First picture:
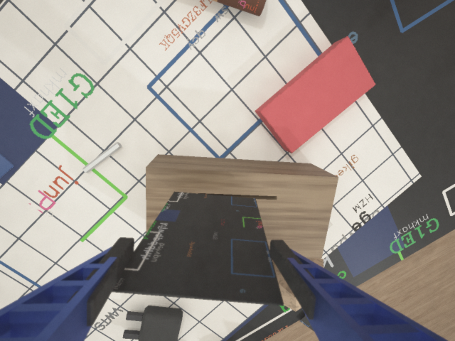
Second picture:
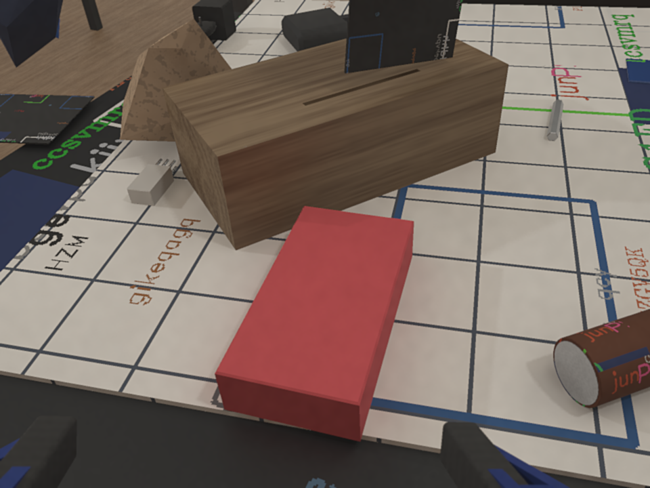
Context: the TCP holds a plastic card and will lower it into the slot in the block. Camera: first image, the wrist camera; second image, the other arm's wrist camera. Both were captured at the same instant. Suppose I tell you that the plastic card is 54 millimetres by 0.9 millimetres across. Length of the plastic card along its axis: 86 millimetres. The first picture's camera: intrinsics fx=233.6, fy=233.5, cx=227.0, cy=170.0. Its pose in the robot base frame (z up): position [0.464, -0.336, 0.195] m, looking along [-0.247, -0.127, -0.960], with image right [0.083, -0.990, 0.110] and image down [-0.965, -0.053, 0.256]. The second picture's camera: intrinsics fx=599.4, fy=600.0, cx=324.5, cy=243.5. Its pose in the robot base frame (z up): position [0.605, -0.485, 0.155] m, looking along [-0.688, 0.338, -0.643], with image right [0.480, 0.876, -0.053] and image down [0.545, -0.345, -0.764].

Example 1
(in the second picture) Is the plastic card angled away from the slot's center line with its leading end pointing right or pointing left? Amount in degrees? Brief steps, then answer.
Leading end at (400, 65)
20 mm back along its center line: (406, 15)
If it were straight, that would be at (402, 16)
The difference has a component of 4.9 px right
At about 2.55 px/mm, that's 4.9 / 2.55 = 1.9 mm
Its tail end leans asin(1.9 / 20) = 5° that way, so its leading end points left
Answer: left, 5°
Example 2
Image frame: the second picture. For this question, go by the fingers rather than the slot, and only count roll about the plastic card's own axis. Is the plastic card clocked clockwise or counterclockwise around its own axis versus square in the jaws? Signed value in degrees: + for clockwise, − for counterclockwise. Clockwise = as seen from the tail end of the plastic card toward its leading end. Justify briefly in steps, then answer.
Across its leading end, its midline runs from (347, 73) to (449, 57)
Square in the fingers, that would run from (347, 73) to (449, 57)
So it's rolled about 0°
Answer: 0
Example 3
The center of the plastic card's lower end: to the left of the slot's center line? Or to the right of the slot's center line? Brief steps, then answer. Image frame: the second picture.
Leading end at (400, 65), slot at (363, 86)
Gap along the axis ≈ 5.8 mm
Pushed straight in, it lands at (400, 78)
Its miss has a component of 36.7 px right
Scale that way ≈ 2.4 px/mm
Offset = 36.7 / 2.4 = 15.3 mm
Answer: right
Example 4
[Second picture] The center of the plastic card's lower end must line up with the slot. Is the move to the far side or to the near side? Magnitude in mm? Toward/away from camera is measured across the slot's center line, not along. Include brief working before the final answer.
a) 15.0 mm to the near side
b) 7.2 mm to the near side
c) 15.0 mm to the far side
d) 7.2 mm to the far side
The second picture: leading end at (400, 65), slot at (363, 86)
The first picture: leading end at (215, 195), slot at (238, 196)
Let g be the gap along the axis, d the offset away from the second picture's camera, and s the offset to the right in the second picture
s ≈ 15.3 mm
In the second picture it looks 8.1 mm out along the axis: 0.9 g + 0.43 d - 0.01 s = 8.1
In the first picture it looks -13.9 mm across the axis (right is positive): -0.87 d - 0.5 s = -13.9
Solving: g = 5.7 mm, d = 7.2 mm
Answer: b
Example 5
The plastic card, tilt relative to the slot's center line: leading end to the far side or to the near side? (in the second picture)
near side
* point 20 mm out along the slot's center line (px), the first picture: (243, 208)
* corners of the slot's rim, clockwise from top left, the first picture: (198, 193), (277, 196), (276, 199), (197, 196)
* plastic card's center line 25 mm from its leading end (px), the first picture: (212, 211)
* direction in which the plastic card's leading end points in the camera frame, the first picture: [0.02, -0.26, 0.96]
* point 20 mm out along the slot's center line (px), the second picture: (362, 39)
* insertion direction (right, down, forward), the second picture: [0.05, 0.76, 0.64]
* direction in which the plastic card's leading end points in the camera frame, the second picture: [-0.05, 0.81, 0.58]
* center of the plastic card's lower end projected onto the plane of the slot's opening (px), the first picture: (214, 192)
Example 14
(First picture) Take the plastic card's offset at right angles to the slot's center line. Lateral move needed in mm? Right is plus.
14.9 mm
